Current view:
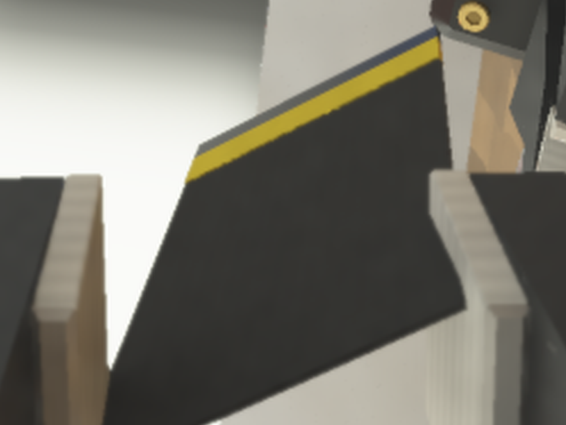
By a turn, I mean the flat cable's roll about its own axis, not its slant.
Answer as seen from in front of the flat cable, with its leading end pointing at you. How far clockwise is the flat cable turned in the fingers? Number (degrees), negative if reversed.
+29.1
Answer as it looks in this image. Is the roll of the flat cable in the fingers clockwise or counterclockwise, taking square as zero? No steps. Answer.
Counterclockwise
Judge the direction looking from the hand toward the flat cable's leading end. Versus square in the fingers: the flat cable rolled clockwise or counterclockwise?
Counterclockwise
